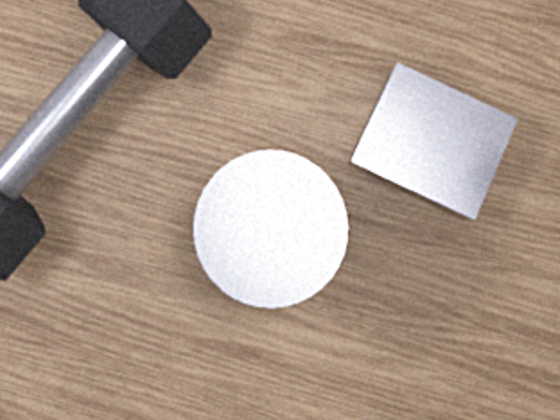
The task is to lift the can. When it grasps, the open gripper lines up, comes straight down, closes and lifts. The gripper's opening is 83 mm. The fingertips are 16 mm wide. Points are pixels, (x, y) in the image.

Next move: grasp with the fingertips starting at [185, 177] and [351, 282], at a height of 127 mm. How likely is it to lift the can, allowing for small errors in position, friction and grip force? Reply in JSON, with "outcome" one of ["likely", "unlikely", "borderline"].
{"outcome": "unlikely"}
